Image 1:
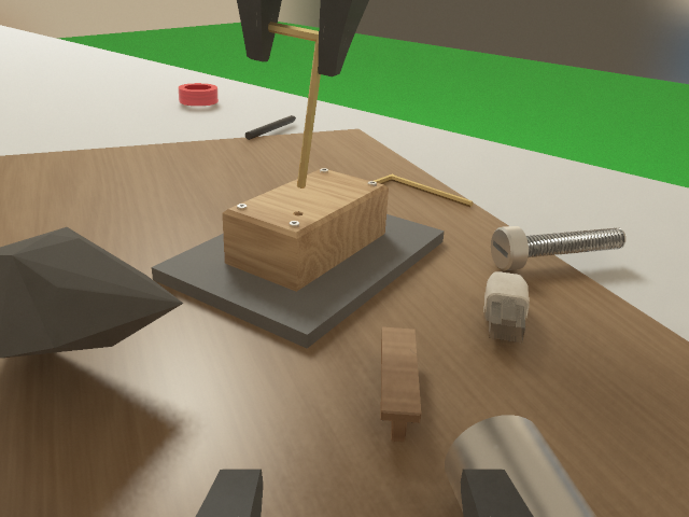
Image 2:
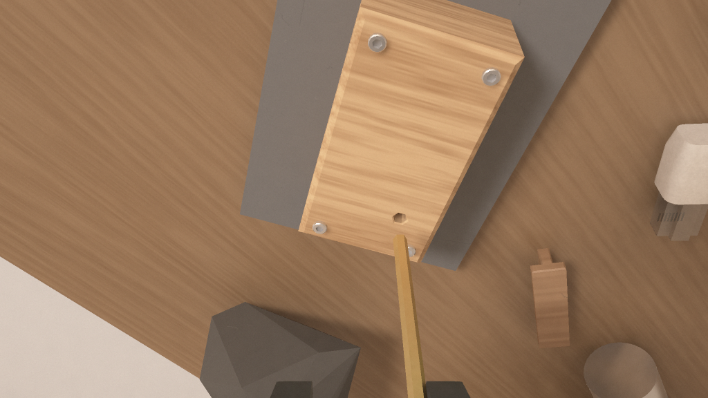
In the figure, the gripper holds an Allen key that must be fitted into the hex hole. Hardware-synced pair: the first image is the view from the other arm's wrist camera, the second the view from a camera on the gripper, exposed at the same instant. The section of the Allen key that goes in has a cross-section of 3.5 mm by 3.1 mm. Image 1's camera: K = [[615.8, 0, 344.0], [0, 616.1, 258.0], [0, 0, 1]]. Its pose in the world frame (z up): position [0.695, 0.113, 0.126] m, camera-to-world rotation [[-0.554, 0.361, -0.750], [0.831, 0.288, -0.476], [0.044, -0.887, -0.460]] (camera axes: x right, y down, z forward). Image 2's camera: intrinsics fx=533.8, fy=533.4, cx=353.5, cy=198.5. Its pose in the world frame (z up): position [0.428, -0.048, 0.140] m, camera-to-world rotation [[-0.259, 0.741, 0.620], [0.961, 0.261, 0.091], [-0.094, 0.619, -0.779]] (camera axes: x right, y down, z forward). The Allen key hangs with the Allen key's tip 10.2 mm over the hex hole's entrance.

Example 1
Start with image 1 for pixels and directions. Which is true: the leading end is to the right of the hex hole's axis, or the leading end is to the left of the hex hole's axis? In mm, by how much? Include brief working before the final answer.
Leading end at (300, 187), hex hole at (298, 213)
Gap along the axis ≈ 10.2 mm
Pushed straight in, it lands at (300, 211)
Its miss has a component of 2.4 px to the right
Scale that way ≈ 2.56 px/mm
Offset = 2.4 / 2.56 = 0.9 mm
Final answer: 0.9 mm right
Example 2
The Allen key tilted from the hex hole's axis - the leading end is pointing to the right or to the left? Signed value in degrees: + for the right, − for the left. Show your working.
Leading end at (300, 187)
30 mm back along its center line: (311, 109)
If it were straight, that would be at (301, 109)
The difference has a component of 9.3 px to the right
At about 2.75 px/mm, that's 9.3 / 2.75 = 3.4 mm
Its back end leans asin(3.4 / 30) = 7° that way, so its leading end points to the left
Final answer: -7
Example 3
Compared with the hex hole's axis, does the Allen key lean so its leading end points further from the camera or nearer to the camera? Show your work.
If it were straight, the Allen key would be seen about 69° from end-on
It's seen about 71° from end-on
Its back end leans 71 - 69 = 2° further from the camera, so its leading end points nearer to the camera
Final answer: nearer
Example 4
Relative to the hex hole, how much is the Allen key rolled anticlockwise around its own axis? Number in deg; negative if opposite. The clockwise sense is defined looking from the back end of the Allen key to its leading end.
15
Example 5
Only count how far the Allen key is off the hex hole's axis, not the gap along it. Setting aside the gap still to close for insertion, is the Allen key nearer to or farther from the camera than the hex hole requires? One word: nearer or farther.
farther
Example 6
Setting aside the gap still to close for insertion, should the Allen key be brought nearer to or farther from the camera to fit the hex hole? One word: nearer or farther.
nearer
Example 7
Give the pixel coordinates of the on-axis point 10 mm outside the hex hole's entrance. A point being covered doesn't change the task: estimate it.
(298, 189)
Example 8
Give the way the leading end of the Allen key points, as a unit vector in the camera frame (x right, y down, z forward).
[-0.15, 0.89, 0.42]
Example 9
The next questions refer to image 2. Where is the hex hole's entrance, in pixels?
(400, 219)
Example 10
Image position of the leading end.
(399, 238)
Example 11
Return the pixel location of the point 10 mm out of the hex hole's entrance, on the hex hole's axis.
(398, 244)
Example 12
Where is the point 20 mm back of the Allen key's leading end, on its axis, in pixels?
(406, 295)
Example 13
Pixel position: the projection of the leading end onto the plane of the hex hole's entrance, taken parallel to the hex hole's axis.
(400, 212)
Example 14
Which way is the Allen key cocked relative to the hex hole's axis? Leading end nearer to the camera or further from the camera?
further
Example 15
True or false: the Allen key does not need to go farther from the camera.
False
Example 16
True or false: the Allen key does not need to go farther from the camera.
False
